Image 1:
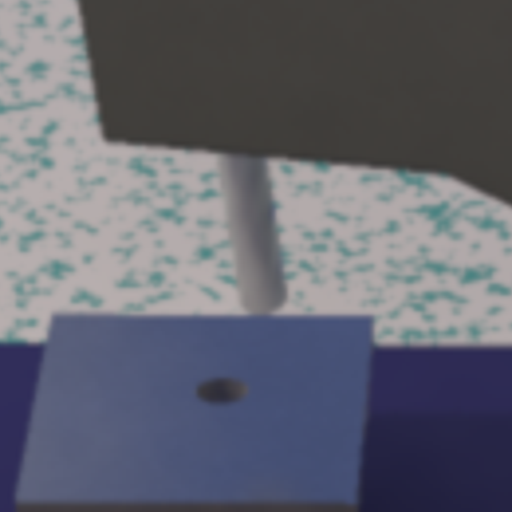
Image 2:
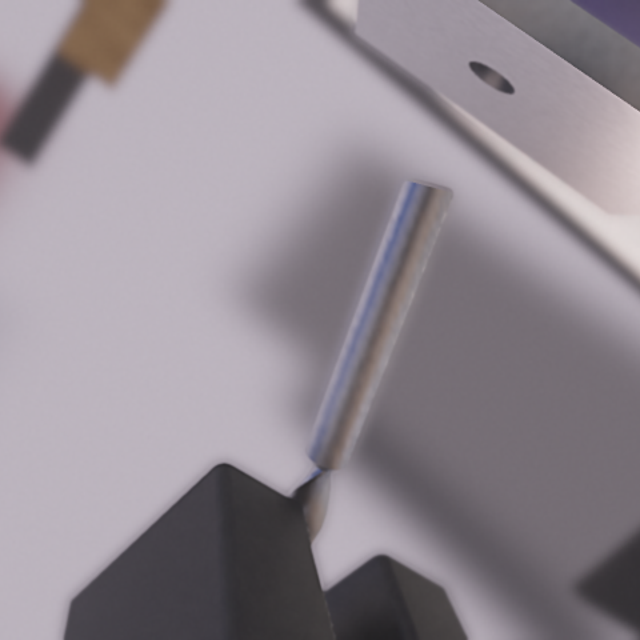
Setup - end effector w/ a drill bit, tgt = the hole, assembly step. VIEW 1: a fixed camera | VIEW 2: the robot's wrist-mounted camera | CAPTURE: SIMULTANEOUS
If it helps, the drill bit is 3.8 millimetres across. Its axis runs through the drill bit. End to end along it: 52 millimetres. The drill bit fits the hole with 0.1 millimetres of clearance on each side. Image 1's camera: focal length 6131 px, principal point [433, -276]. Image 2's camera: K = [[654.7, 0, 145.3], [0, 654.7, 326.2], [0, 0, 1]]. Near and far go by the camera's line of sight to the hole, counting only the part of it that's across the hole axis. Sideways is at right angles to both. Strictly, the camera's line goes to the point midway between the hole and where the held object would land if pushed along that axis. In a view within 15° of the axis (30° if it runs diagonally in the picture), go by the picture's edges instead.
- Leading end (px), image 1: [263, 299]
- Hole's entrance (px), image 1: [221, 391]
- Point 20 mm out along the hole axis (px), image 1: [214, 156]
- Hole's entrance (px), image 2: [491, 77]
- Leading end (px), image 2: [430, 181]
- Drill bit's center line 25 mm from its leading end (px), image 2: [318, 476]
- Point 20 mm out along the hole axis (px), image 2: [315, 287]
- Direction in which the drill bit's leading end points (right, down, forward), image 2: [0.25, -0.92, -0.28]
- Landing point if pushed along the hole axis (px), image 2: [519, 78]
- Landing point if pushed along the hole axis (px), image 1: [266, 399]
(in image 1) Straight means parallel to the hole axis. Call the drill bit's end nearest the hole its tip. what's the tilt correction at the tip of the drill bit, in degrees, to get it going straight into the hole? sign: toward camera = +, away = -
+20°
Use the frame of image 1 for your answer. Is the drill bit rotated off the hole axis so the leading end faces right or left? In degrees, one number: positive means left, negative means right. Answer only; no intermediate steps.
-5
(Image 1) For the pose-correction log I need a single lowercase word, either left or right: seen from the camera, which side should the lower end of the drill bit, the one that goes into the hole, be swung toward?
left
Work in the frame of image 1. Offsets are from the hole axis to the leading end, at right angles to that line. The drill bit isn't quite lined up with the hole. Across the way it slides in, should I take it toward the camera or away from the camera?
away
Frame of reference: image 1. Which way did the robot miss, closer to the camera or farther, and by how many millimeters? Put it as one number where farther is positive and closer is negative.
-2 mm
